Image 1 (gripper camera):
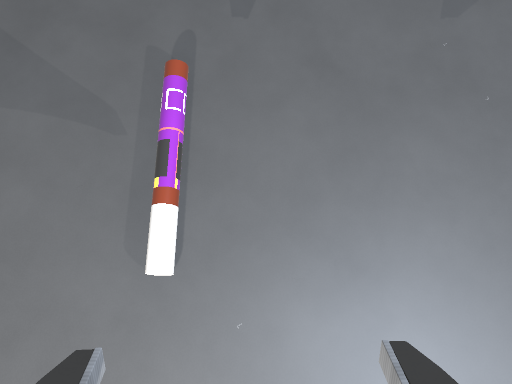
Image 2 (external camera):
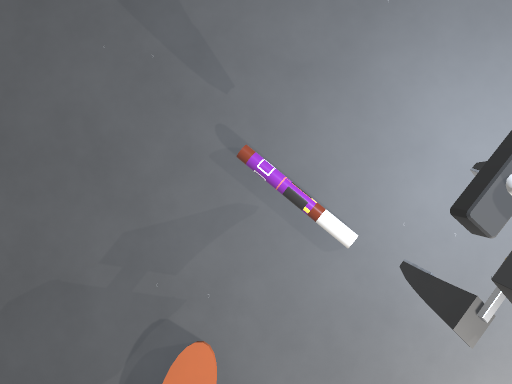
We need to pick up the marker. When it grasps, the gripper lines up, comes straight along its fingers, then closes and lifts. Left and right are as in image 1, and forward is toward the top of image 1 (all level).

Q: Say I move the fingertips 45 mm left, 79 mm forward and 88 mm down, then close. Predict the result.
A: It's held firmly, and lifts cleanly.

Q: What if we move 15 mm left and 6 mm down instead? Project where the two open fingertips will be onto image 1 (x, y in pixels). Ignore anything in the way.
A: (67, 357) and (334, 349)

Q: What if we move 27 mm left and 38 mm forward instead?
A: (40, 247) and (297, 242)
